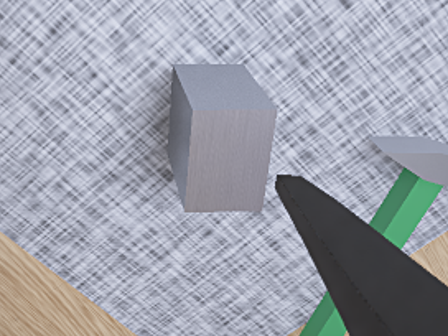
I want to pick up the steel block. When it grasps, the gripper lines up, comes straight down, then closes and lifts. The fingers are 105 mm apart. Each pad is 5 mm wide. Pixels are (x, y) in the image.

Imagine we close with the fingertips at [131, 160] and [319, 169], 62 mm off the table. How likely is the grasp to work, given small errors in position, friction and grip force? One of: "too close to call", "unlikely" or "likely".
too close to call
